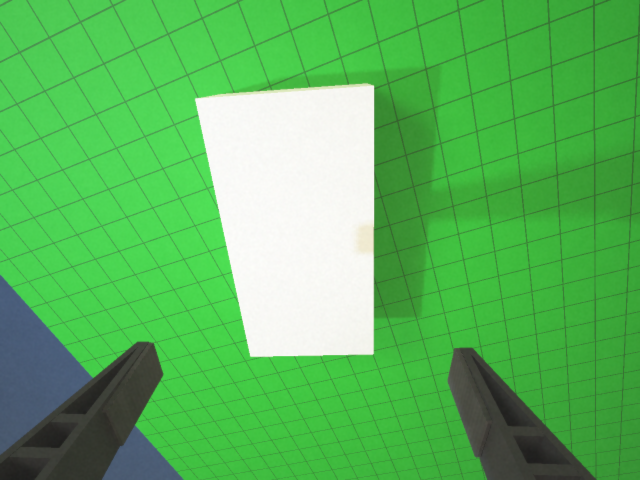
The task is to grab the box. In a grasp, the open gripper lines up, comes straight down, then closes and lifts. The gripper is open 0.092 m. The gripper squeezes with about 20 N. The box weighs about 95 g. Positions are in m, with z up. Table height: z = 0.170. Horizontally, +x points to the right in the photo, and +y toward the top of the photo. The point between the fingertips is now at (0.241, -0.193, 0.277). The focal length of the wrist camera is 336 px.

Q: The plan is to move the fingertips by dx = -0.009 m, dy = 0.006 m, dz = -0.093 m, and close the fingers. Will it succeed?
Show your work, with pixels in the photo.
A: Open fingertips: (218, 225) and (383, 225)
Their height above the table: 0.015 m
Way in: clear.
The fingers overlap it by 0.021 m from their tips.
Width at the pads: 0.074 m
Once gripped, the pads press on it head-on.
Weight: about 95 g
Center of mass: (302, 233), 0.004 m horizontally from the middle of where it's gripped
The pads can hold that.
Answer: Yes.
